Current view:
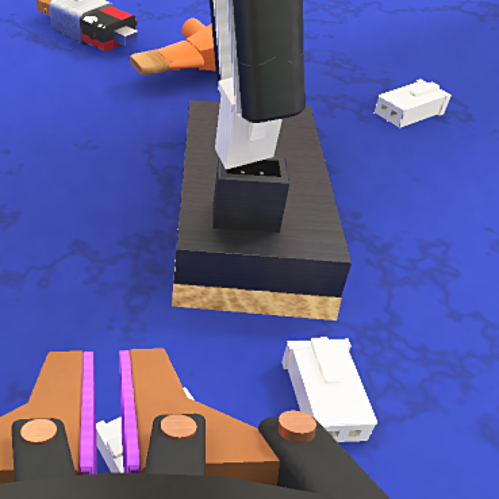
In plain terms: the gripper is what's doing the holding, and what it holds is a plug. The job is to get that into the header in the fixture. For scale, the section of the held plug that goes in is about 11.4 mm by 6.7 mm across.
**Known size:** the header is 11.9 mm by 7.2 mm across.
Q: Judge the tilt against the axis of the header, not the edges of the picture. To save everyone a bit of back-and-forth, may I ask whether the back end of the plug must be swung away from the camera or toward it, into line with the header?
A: Away
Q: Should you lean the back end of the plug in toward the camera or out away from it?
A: away
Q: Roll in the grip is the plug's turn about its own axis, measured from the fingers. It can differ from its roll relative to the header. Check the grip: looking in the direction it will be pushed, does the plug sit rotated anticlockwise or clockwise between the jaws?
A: It sits rotated anticlockwise between the jaws.
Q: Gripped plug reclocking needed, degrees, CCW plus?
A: -10°
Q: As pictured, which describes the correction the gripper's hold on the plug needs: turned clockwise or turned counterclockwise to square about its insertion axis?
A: It needs to be turned clockwise.
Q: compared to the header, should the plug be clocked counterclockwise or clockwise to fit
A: clockwise
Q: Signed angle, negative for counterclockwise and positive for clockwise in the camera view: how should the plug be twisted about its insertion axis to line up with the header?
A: 23°
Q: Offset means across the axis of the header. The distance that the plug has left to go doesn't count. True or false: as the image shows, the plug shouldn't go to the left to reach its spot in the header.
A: True
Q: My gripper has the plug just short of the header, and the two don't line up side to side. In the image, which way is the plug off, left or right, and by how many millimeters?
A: Left, 3 mm
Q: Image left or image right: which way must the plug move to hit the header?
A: Image right
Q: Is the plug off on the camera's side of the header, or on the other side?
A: the other side
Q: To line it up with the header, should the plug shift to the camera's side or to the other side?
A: the camera's side
